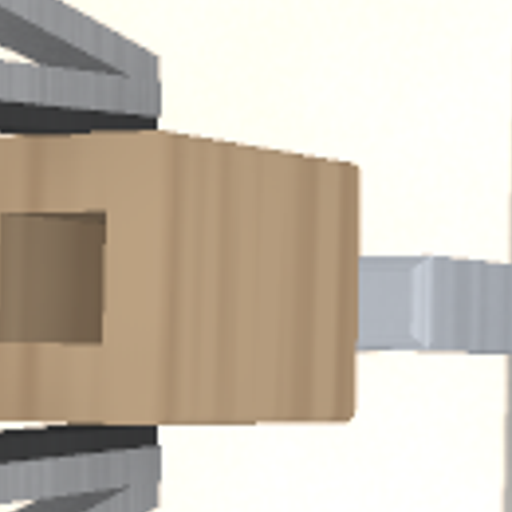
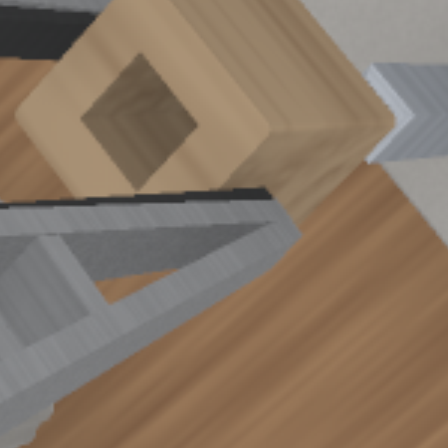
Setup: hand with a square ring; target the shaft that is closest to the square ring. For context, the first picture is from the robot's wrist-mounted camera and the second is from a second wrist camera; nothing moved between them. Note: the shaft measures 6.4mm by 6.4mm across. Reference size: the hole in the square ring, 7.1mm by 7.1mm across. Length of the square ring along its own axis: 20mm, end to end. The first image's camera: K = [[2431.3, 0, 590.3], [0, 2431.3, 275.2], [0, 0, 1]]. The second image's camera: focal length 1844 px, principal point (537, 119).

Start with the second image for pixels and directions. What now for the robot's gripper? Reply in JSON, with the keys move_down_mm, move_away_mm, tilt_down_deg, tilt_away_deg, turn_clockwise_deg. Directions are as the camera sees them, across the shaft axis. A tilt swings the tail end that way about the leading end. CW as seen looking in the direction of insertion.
{"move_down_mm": 0.2, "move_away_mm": 0.2, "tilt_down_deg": 0, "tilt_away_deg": 0, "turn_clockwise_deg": 0}
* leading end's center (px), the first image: (250, 292)
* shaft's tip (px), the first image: (382, 301)
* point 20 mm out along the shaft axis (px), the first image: (212, 289)
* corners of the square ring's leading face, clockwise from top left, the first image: (149, 167), (364, 162), (357, 423), (142, 416)
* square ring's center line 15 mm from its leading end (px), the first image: (102, 281)
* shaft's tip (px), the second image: (364, 113)
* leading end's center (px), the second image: (279, 115)
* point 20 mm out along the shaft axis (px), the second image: (247, 118)
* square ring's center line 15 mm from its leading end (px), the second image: (175, 120)
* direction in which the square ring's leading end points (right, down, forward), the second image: [0.38, -0.03, 0.92]
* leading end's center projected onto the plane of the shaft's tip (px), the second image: (366, 111)
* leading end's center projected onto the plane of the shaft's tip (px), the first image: (378, 301)
